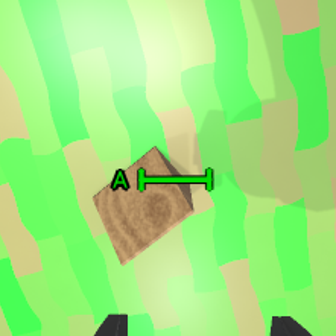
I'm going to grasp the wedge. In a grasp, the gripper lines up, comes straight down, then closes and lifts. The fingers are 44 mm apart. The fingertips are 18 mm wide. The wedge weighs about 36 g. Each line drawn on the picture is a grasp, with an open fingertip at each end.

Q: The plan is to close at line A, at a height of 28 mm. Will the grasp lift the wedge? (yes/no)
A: no
